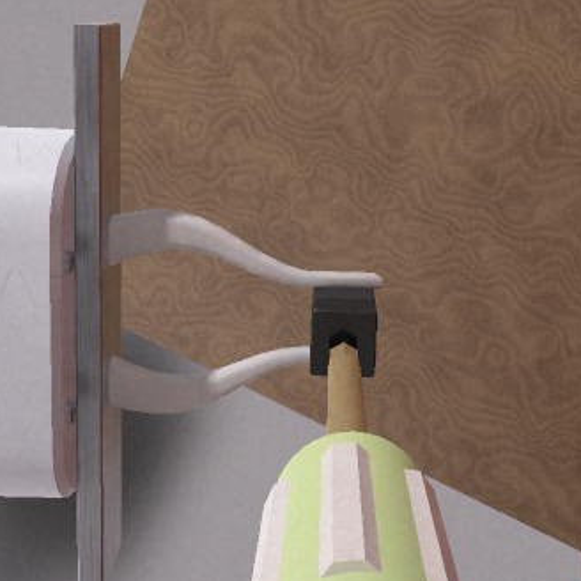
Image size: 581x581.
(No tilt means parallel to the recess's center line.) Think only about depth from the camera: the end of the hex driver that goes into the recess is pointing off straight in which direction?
Away from the camera
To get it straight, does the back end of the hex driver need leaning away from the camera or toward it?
Away from the camera
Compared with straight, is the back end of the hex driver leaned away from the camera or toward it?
Toward the camera
